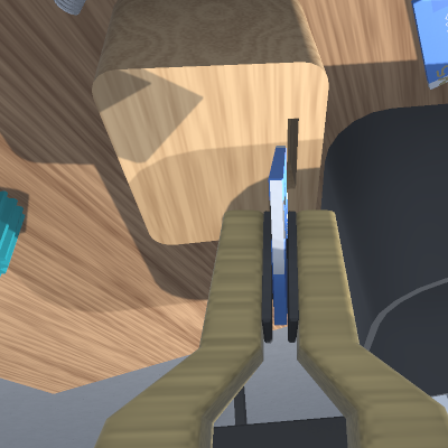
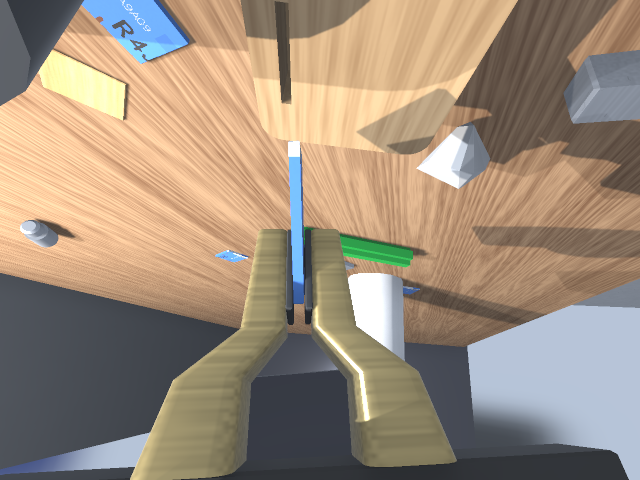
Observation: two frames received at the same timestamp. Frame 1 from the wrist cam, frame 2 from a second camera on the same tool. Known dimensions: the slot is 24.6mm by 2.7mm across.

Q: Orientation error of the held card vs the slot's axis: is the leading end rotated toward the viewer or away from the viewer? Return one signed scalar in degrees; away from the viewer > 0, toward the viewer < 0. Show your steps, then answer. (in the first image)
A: If it were straight, the held card would be seen about 48° from end-on
It's seen about 16° from end-on
Its rear end leans 48 - 16 = 32° toward the viewer, so its leading end points away from the viewer
Answer: 32
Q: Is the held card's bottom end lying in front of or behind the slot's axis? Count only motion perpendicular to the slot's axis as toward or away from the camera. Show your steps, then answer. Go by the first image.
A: The first image: leading end at (282, 199), slot at (292, 156)
The second image: leading end at (296, 148), slot at (284, 61)
Let g be the gap along the axis, d the offset away from the first image's camera, and s the offset to the right in the first image
s ≈ -4.4 mm
In the first image it looks 8.8 mm out along the axis: 0.68 g + 0.74 d + 0.02 s = 8.8
In the second image it looks 15.6 mm out along the axis: 0.62 g - 0.73 d + 0.29 s = 15.6
Solving: g = 19.9 mm, d = -6.2 mm
Answer: in front
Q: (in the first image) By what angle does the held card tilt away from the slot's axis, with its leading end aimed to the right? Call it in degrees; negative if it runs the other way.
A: 3
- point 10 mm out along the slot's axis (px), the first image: (297, 183)
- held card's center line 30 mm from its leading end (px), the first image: (278, 251)
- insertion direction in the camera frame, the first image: [-0.17, -0.77, 0.61]
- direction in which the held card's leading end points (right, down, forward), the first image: [-0.04, -0.33, 0.94]
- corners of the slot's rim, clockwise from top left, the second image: (274, 1), (288, 2), (291, 104), (281, 103)
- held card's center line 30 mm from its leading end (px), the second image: (300, 277)
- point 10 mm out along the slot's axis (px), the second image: (277, 93)
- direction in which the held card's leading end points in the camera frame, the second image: [-0.02, -0.98, -0.18]
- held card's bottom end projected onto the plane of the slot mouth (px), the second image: (306, 84)
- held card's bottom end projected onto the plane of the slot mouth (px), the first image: (272, 142)
